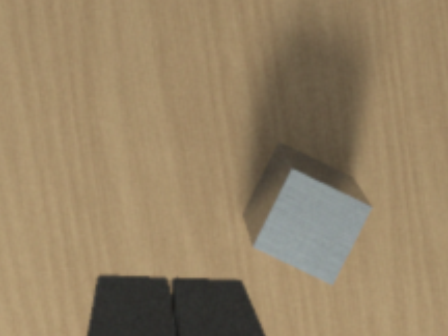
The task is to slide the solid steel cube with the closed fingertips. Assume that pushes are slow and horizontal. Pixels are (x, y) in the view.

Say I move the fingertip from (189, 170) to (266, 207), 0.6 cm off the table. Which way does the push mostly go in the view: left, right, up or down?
right

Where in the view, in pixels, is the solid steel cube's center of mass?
(304, 210)

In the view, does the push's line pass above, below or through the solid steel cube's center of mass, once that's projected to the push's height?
Below it

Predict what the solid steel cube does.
It slides, and turns counterclockwise by about 25° (seen from above).
